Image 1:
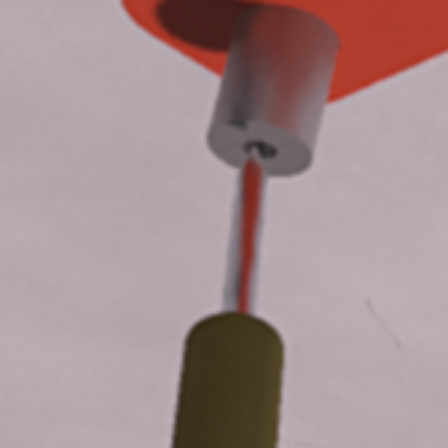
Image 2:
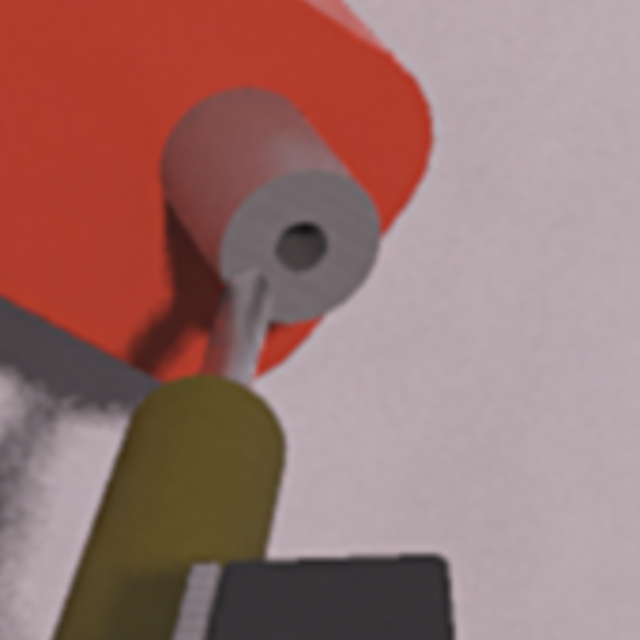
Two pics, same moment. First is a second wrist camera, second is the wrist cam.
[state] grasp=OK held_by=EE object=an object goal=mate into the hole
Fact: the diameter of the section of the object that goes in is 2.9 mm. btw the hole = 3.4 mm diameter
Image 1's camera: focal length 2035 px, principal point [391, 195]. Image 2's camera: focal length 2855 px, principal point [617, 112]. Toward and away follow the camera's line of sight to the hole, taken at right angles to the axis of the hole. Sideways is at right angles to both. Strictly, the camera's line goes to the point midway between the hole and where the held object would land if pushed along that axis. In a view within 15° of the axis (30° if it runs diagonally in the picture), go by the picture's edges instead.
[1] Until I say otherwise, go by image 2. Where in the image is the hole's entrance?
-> [301, 247]

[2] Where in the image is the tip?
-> [255, 271]

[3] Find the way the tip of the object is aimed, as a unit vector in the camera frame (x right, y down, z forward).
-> [-0.03, -0.29, 0.96]

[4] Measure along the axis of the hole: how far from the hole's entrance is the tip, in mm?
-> 2 mm

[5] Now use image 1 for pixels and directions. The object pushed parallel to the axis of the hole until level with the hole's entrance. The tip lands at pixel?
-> [259, 130]

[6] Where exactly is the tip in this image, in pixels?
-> [254, 149]

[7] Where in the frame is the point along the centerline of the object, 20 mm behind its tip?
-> [240, 292]

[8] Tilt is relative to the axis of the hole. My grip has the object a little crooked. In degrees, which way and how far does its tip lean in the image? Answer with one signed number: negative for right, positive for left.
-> 5°

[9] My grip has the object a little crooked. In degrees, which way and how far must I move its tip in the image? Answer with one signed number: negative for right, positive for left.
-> -5°

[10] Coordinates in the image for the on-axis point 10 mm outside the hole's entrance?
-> [237, 241]

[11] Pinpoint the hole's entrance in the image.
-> [259, 149]

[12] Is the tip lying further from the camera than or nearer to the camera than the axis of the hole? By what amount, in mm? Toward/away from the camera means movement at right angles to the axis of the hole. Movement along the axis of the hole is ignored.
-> 4 mm nearer

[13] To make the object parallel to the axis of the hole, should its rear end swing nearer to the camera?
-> no

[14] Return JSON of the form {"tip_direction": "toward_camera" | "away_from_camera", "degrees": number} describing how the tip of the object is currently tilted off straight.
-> {"tip_direction": "away_from_camera", "degrees": 23}

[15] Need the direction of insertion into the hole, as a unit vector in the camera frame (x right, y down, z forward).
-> [0.17, -0.86, 0.48]

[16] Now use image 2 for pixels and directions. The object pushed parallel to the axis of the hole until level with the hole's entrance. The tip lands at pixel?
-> [245, 257]
